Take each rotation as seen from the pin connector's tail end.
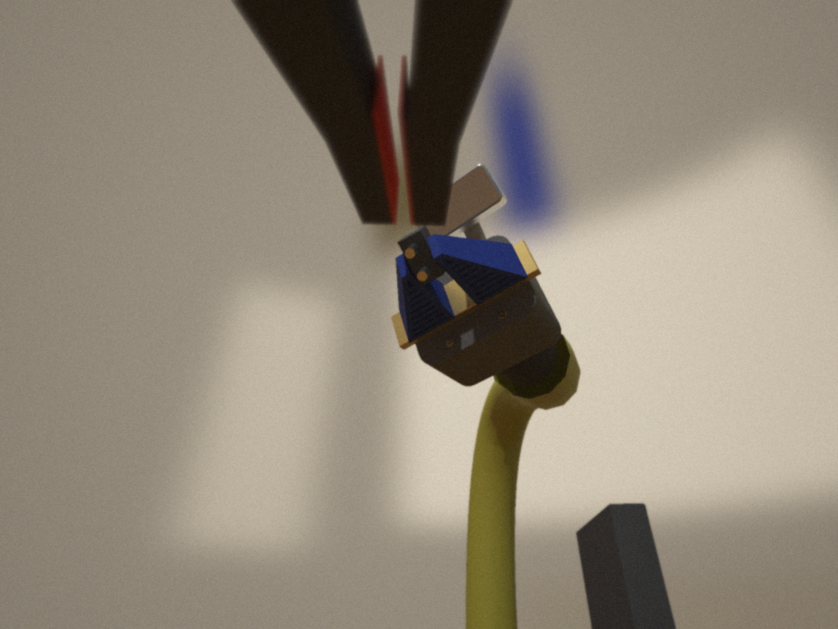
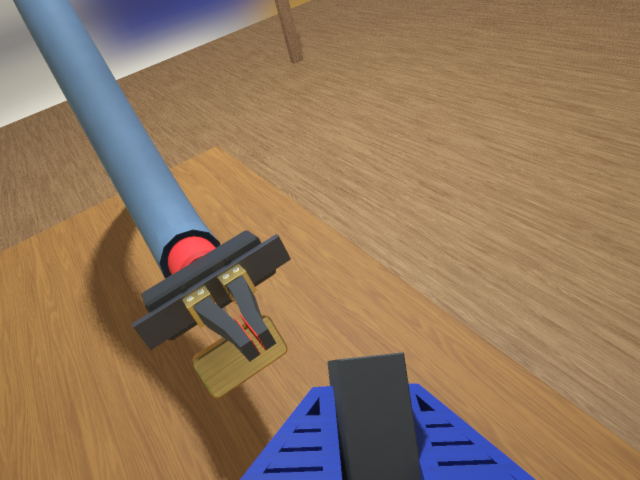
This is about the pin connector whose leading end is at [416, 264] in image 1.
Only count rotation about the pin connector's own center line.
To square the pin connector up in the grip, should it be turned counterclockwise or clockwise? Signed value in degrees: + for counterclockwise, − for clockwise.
-4
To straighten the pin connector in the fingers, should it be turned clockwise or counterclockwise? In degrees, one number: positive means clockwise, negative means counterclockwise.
4
